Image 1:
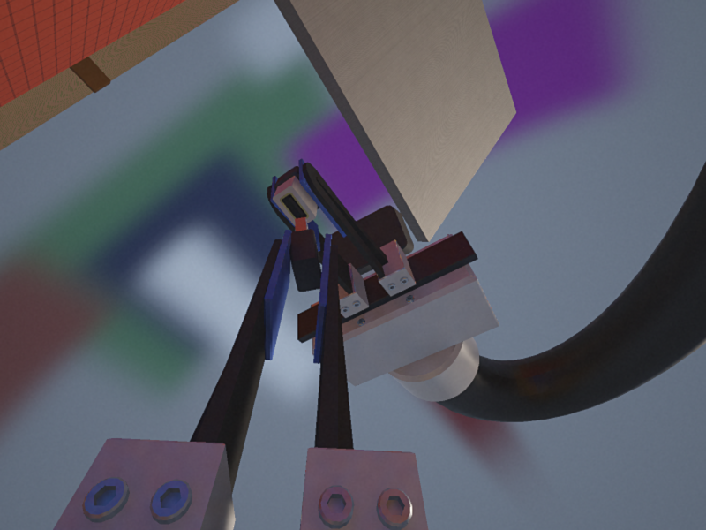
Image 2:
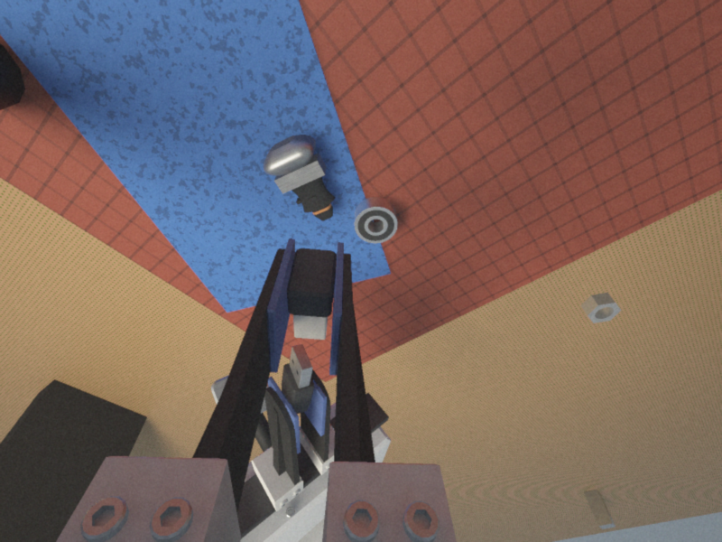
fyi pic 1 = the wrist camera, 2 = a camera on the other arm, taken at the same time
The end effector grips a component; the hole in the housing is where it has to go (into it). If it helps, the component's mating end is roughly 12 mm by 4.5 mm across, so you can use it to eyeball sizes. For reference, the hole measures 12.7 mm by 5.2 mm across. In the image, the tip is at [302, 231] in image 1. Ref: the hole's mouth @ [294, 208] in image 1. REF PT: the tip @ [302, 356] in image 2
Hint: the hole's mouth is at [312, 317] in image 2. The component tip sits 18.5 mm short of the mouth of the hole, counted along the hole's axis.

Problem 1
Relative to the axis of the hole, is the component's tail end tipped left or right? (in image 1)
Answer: Right

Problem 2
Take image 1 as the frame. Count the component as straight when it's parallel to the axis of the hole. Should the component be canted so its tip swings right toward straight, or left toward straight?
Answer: Right

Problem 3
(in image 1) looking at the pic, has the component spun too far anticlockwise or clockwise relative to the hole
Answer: clockwise

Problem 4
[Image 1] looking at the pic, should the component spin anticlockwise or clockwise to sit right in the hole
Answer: anticlockwise

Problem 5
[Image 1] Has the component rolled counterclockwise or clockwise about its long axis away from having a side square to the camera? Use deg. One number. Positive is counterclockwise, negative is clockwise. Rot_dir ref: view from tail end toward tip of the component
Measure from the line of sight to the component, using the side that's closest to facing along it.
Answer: 5

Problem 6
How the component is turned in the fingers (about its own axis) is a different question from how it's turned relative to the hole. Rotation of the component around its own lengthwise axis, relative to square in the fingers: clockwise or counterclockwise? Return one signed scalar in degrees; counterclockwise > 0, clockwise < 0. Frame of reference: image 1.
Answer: 13

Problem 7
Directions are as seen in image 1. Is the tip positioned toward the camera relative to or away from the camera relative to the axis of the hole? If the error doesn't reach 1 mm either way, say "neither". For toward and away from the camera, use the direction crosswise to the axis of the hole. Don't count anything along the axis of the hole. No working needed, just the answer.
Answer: neither

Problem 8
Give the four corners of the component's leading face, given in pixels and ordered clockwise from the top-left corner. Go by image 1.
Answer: [294, 218], [305, 216], [310, 242], [300, 244]

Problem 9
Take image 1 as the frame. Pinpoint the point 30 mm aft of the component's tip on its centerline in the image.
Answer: [307, 273]

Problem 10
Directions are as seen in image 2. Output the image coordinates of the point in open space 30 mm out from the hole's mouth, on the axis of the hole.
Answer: [312, 362]

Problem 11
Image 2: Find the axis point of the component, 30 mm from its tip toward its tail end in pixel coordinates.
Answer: [294, 399]

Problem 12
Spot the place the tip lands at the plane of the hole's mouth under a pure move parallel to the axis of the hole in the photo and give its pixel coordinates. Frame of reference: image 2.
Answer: [301, 327]

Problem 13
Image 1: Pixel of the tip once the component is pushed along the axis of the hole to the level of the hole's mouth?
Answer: [307, 212]
